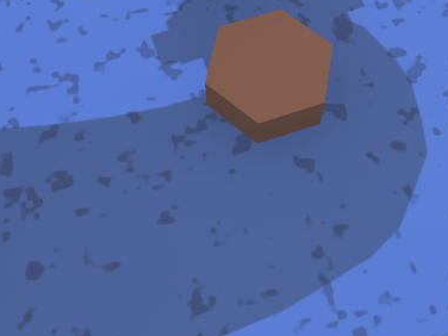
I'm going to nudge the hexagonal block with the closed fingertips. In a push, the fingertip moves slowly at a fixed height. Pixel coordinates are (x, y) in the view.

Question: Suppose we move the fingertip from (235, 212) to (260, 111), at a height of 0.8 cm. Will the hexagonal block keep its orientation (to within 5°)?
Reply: Yes
